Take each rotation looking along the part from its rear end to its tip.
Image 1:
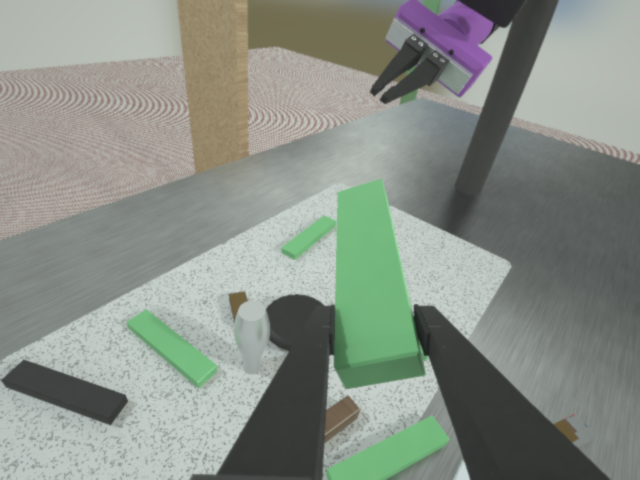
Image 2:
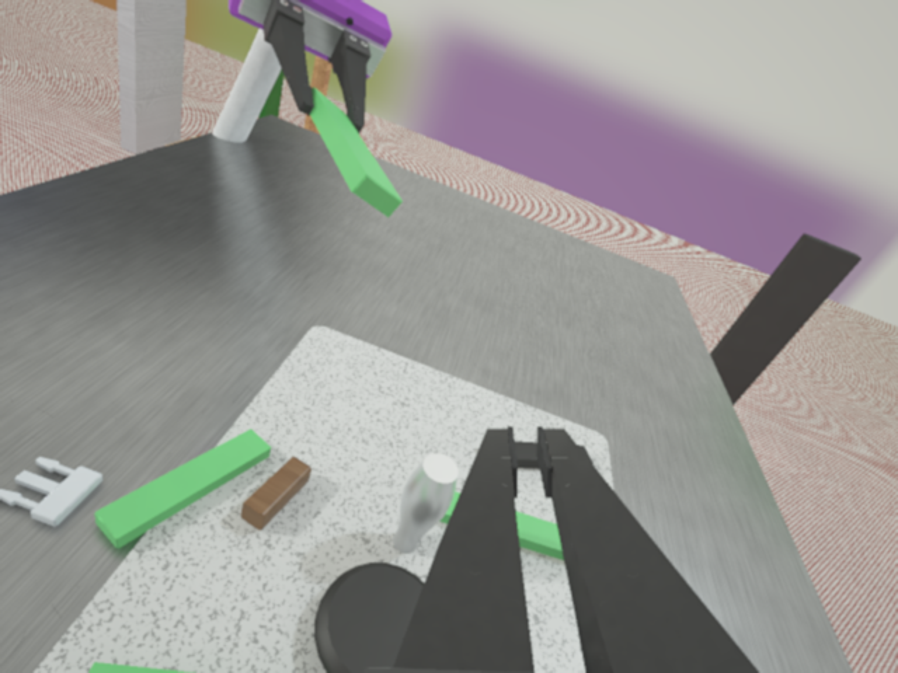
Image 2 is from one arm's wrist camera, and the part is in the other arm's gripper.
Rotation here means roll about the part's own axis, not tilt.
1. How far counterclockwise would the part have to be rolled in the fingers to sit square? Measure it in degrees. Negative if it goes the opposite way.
-17
